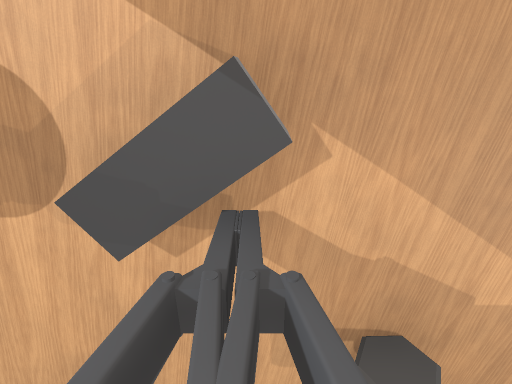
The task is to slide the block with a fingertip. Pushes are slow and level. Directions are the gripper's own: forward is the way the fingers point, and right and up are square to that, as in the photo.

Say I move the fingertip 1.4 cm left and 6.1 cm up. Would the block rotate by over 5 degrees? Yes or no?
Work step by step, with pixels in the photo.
The push goes from (240, 227) to (206, 112).
In the photo, it goes mostly up.
The center of mass is at (175, 164).
The push's line passes right of the center of mass.
Pushing up, right of the center of mass, turns it counterclockwise.
Answer: Yes

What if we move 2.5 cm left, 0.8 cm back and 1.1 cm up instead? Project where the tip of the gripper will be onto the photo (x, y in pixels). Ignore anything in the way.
(188, 217)

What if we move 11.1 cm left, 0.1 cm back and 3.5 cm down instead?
(53, 280)
